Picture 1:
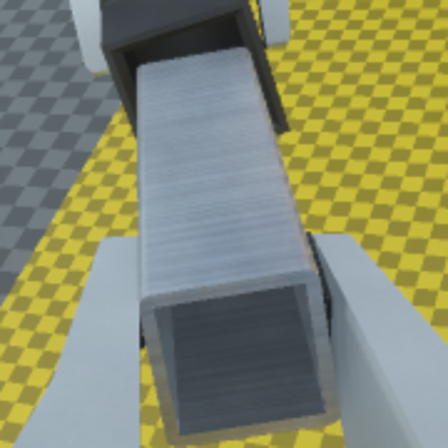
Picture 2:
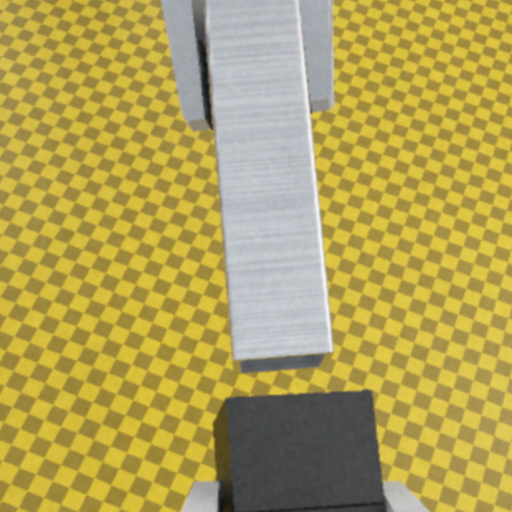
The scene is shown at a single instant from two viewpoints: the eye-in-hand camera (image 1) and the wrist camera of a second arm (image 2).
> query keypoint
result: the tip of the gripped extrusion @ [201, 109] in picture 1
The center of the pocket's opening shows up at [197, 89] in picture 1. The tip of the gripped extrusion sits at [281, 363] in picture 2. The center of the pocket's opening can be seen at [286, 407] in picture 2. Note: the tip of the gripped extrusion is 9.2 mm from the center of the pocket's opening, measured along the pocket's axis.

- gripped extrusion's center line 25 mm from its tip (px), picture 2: [270, 246]
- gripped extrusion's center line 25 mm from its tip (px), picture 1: [210, 164]
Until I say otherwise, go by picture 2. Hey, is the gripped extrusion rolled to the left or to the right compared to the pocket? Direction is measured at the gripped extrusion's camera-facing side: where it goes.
left
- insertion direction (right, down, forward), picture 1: [0.00, -0.40, 0.92]
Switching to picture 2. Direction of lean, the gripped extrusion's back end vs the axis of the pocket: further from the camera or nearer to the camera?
nearer
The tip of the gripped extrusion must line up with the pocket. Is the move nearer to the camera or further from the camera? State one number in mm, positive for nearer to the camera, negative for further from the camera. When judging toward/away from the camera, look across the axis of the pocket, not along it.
-0.2
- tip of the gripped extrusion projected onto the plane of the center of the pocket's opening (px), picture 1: [197, 88]
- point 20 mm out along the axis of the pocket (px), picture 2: [277, 313]
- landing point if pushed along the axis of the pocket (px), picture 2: [285, 407]
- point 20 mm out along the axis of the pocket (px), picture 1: [204, 137]
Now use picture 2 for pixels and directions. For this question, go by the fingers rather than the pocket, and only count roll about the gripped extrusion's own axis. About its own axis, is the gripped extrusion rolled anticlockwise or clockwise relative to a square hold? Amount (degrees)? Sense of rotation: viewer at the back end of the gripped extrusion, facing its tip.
anticlockwise, 10°
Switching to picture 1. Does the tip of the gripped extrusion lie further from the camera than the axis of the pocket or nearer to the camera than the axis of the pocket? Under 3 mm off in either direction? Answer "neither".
neither
